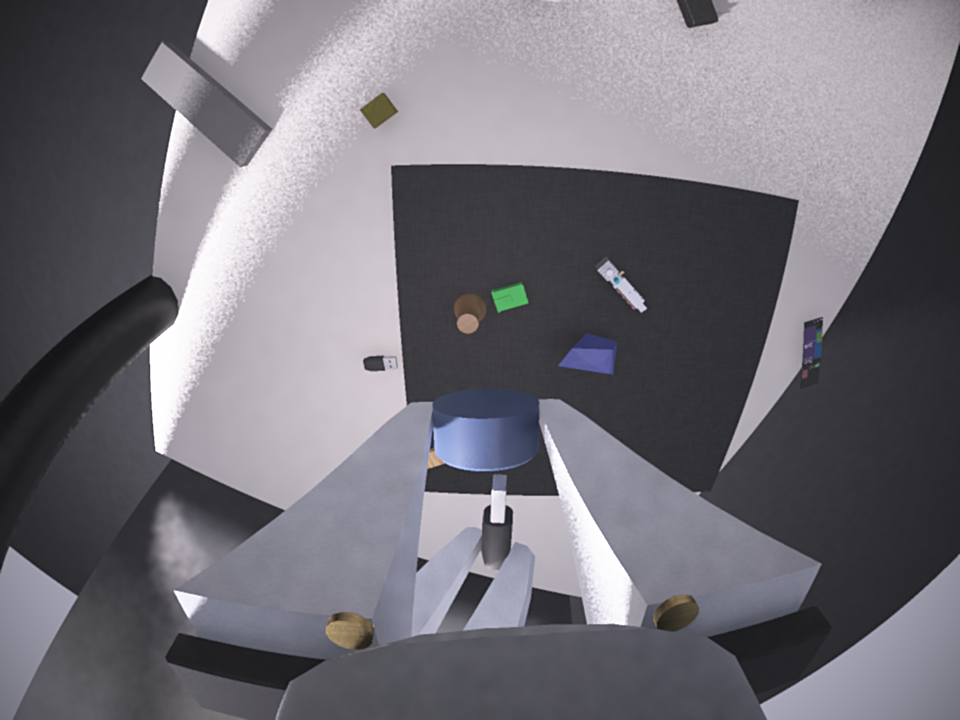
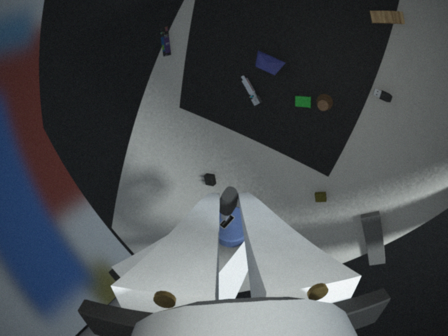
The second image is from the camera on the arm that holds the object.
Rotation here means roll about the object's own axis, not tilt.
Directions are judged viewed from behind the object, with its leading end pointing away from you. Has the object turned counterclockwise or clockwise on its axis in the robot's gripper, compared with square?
Clockwise

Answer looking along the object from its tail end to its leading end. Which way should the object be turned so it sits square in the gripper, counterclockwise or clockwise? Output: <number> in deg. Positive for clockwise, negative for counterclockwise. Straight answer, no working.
-31

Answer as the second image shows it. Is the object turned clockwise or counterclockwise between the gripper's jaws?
Clockwise
